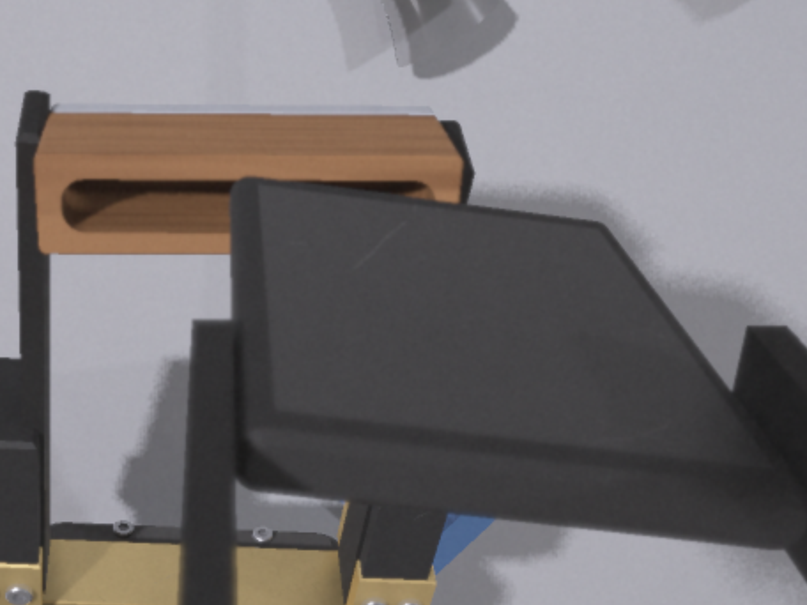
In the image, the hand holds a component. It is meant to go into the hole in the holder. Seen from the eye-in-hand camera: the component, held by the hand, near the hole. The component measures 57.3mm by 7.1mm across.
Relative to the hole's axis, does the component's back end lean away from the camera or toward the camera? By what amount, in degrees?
1° toward
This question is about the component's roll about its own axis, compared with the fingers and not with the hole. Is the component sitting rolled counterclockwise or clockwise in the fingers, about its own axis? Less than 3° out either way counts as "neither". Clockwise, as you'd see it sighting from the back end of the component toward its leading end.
Clockwise
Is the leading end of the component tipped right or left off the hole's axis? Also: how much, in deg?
1° right
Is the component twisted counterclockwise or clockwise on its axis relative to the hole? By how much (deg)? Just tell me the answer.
7° clockwise
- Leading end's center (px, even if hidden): [420, 218]
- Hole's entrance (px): [249, 206]
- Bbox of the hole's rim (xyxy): [61, 178, 432, 233]
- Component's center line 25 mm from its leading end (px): [445, 283]
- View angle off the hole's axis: 20°
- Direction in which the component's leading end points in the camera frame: [-0.01, -0.47, 0.88]
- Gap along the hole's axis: 12.4 mm
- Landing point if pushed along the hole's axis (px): [407, 190]
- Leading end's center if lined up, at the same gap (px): [252, 235]
